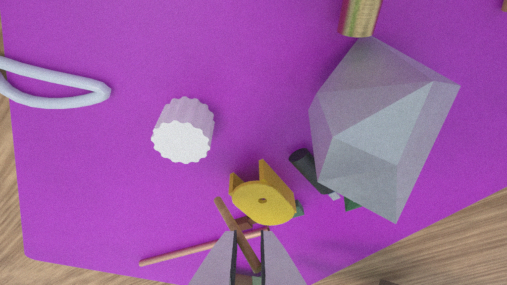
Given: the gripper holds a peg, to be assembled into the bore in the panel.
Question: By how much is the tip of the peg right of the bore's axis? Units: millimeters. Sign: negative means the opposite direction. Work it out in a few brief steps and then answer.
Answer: Tip at (217, 199), bore at (262, 200)
Gap along the axis ≈ 1.1 mm
Pushed straight in, it lands at (217, 197)
Its miss has a component of 45.2 px left
Scale that way ≈ 1.65 px/mm
Offset = 45.2 / 1.65 = 27.4 mm
Final answer: -27.4
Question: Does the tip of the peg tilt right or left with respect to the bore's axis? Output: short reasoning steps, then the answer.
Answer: Tip at (217, 199)
30 mm back along its center line: (239, 236)
If it were straight, that would be at (211, 248)
The difference has a component of 27.5 px right
At about 1.99 px/mm, that's 27.5 / 1.99 = 13.8 mm
Its rear end leans asin(13.8 / 30) = 27° that way, so its tip points left
Final answer: Left
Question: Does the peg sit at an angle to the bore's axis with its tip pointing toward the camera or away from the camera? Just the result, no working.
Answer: Away
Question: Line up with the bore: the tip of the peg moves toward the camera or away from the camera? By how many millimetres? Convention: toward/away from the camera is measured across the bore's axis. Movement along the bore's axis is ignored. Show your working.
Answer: Tip at (217, 199), bore at (262, 200)
Gap along the axis ≈ 1.1 mm
Pushed straight in, it lands at (217, 197)
Its miss has a component of 2.2 px toward the camera
Scale that way ≈ 0.98 px/mm
Offset = 2.2 / 0.98 = 2.2 mm
Final answer: 2.2 mm away
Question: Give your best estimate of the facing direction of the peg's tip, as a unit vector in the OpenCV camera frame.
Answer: [-0.48, -0.46, 0.75]
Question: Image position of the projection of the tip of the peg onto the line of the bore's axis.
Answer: (262, 202)
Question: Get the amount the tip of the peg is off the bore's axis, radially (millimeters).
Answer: 27.5
